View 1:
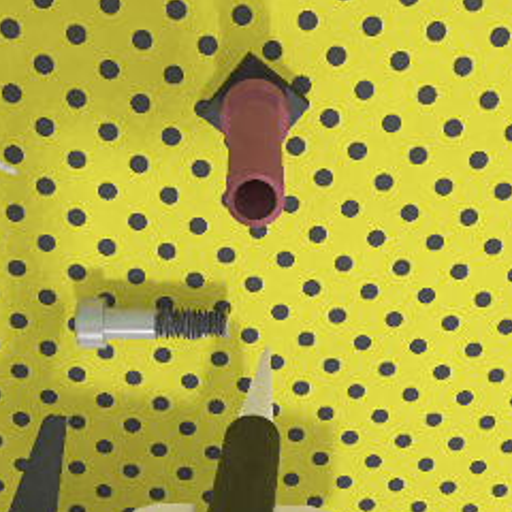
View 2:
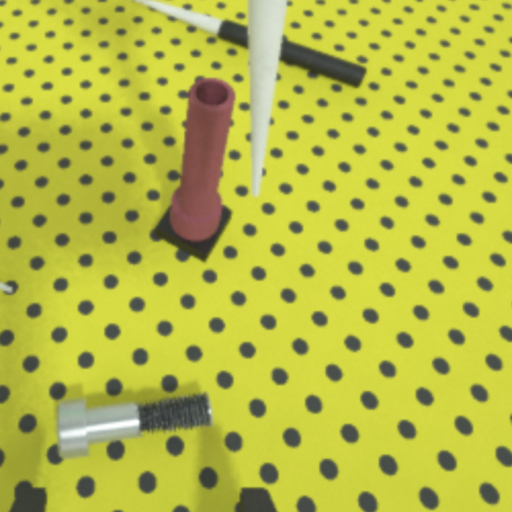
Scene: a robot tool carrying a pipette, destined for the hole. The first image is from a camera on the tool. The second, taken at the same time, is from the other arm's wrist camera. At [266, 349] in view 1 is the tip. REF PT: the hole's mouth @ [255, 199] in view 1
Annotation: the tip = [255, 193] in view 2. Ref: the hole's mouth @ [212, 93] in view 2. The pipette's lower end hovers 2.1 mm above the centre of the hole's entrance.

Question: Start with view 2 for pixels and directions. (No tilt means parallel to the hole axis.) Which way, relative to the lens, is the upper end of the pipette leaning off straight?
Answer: Away from the lens

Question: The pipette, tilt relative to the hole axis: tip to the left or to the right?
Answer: right

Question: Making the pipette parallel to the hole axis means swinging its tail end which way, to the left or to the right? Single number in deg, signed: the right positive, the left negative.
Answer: 7.4

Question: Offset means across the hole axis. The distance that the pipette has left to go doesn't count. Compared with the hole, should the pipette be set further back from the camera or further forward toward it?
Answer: Further back

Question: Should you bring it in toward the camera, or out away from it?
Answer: Out away from it

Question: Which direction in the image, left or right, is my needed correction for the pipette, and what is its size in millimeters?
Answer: Left, 12.7 mm

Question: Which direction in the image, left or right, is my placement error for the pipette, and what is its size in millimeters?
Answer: Right, 12.7 mm
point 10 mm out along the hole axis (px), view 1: [255, 221]
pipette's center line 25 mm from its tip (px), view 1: [259, 394]
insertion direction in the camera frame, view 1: [-0.04, -0.45, 0.89]
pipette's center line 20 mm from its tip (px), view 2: [260, 111]
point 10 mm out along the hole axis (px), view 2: [216, 61]
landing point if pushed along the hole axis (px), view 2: [253, 199]
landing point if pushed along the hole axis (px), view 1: [266, 344]

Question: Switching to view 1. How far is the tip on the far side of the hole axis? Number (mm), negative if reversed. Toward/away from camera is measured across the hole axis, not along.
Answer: 28.8

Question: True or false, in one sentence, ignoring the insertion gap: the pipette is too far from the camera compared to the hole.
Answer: True, it is too far from the camera.
